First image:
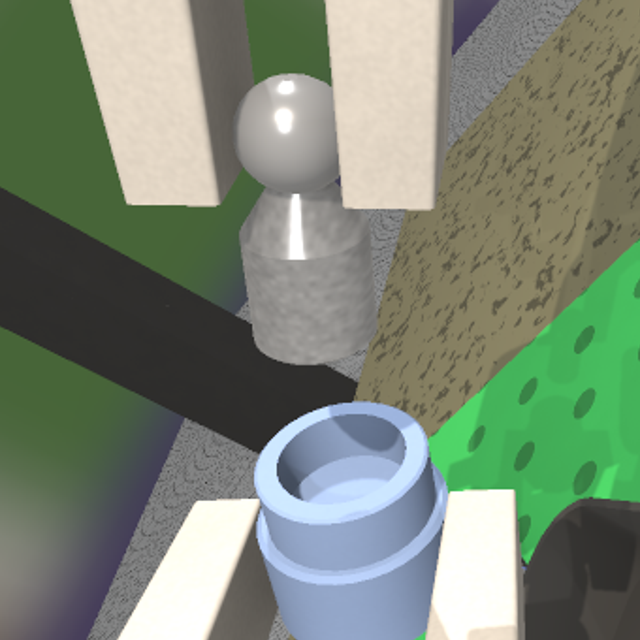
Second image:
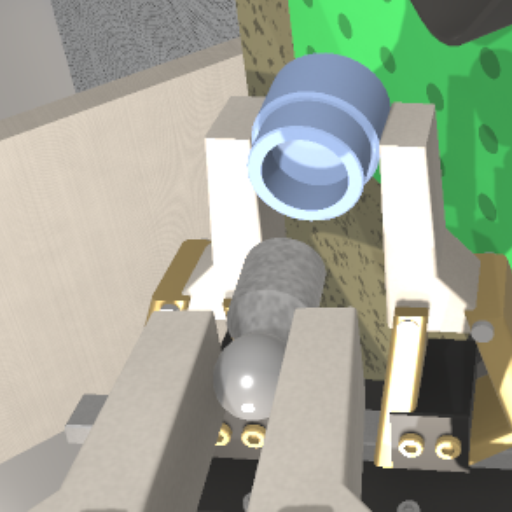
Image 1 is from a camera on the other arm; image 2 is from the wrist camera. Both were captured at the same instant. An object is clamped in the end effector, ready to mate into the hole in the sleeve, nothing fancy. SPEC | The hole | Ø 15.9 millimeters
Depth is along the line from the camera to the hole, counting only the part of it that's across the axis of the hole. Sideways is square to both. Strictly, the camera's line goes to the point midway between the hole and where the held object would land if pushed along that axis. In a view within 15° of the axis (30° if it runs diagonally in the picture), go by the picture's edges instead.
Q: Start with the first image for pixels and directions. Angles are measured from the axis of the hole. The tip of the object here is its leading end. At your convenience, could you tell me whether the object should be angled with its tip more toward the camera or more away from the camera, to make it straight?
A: Away
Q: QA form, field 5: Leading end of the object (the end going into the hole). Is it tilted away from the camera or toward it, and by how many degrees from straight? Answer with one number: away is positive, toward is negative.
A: -2°
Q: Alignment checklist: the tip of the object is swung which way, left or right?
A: left
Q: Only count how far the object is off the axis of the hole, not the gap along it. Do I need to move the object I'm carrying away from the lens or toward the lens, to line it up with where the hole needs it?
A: I need to move it away from the lens.
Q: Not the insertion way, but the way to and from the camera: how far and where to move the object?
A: 2.9 mm farther from the camera
